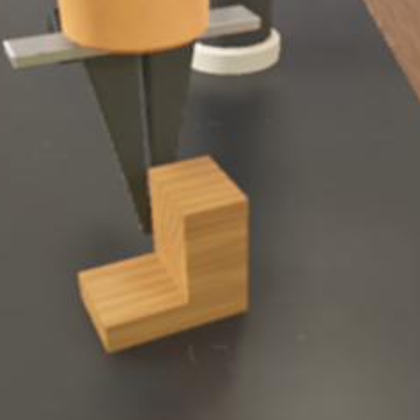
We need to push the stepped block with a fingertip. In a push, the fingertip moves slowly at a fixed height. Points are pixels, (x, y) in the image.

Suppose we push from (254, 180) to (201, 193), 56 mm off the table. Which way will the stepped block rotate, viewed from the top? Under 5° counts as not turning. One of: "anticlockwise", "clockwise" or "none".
anticlockwise
